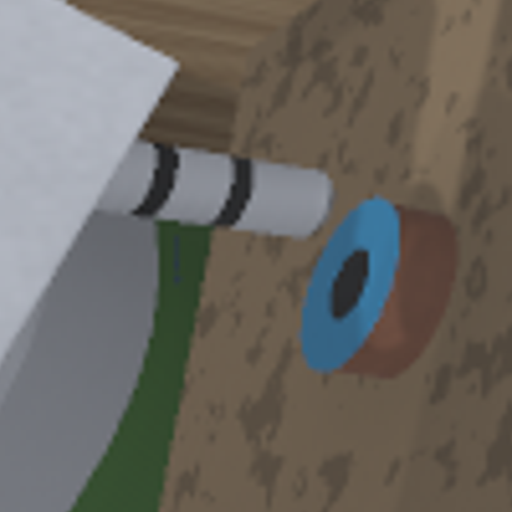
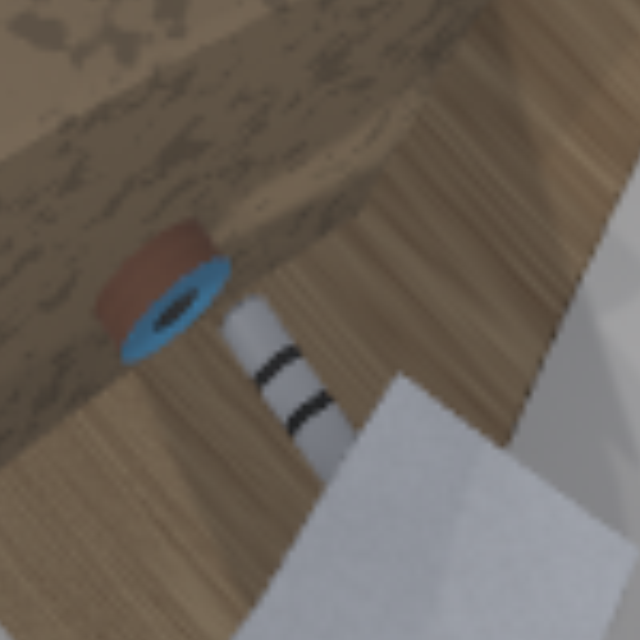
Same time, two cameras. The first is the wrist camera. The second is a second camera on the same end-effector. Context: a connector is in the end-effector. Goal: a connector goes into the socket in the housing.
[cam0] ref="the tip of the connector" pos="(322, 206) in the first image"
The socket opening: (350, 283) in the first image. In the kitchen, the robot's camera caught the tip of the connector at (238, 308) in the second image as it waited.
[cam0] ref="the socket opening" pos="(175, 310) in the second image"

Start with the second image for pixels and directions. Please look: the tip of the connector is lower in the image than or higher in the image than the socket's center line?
higher
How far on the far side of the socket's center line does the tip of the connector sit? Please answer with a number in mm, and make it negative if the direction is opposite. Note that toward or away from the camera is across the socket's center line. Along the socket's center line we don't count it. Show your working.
The second image: tip at (238, 308), socket at (175, 310)
The first image: tip at (322, 206), socket at (350, 283)
Let g be the gap along the axis, d the offset away from the second image's camera, and s the offset downward in the second image
s ≈ -3.2 mm
In the second image it looks 2.6 mm out along the axis: 0.97 g + 0.26 d = 2.6
In the first image it looks -3.5 mm across the axis (down is positive): -0.79 d + 0.62 s = -3.5
Solving: g = 2.2 mm, d = 1.9 mm
Final answer: 1.9
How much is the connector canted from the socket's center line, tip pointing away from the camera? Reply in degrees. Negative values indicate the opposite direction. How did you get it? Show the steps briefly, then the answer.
If it were straight, the connector would be seen about 76° from end-on
It's seen about 74° from end-on
Its back end leans 76 - 74 = 2° closer to the camera, so its tip points farther from the camera
Final answer: 2
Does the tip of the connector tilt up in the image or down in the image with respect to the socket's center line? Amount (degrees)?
up, 3°
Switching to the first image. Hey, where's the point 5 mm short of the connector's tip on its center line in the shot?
(219, 190)
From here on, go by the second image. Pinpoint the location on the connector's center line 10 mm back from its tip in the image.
(327, 439)
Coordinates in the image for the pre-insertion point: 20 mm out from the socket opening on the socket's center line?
(374, 569)
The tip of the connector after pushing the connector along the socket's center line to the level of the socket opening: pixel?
(219, 281)
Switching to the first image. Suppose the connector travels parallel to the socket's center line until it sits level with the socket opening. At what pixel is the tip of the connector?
(362, 214)
